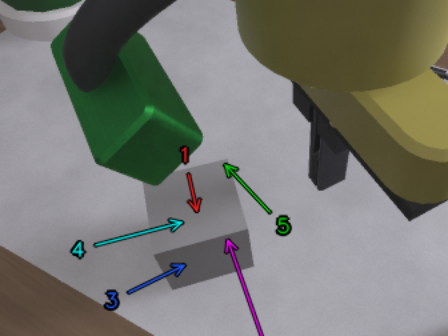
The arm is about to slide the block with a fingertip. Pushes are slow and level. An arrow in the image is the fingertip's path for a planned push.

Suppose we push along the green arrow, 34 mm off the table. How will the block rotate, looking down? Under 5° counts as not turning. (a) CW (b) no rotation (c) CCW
c
